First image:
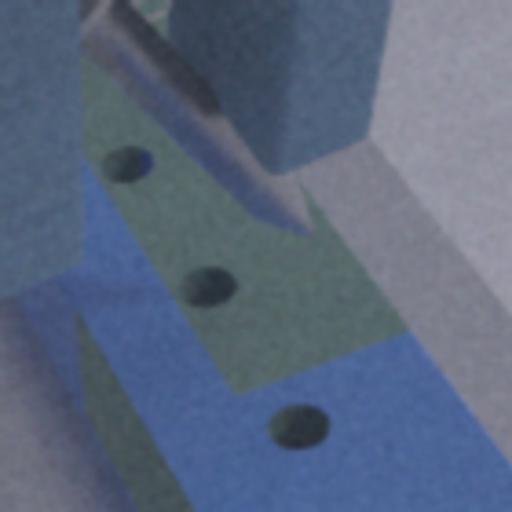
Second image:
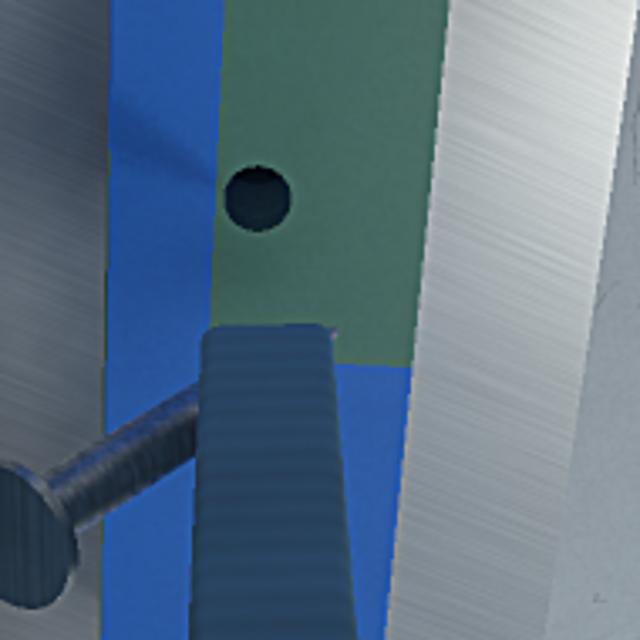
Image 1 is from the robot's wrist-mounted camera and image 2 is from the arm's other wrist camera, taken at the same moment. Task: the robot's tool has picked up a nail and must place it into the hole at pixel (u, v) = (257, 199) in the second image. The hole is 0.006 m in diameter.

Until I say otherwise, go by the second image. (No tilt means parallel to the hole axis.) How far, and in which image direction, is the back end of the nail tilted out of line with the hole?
34.0° to the left

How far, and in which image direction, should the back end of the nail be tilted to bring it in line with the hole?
34.0° to the right

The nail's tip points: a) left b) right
b

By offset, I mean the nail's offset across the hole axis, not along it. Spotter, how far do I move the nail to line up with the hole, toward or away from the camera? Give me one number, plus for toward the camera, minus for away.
+9 mm

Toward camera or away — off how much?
9 mm away from the camera.

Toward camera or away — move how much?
9 mm toward the camera.

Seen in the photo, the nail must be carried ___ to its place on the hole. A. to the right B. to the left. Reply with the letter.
B
